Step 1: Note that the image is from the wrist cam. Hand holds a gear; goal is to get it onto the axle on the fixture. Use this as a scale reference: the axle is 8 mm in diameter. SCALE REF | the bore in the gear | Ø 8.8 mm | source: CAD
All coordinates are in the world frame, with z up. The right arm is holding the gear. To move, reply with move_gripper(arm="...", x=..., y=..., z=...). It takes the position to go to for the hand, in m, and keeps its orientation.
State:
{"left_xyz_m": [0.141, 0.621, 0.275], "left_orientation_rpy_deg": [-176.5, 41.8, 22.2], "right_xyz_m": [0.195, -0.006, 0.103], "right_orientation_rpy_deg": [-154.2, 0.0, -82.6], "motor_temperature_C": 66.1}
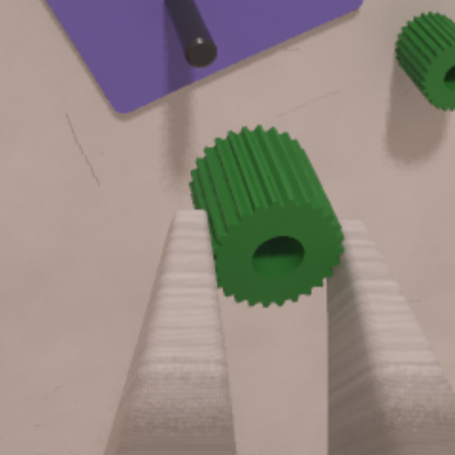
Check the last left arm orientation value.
[-176.5, 41.8, 22.2]
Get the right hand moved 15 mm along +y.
move_gripper(arm="right", x=0.195, y=0.009, z=0.103)
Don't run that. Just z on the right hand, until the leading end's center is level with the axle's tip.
move_gripper(arm="right", x=0.195, y=-0.006, z=0.052)
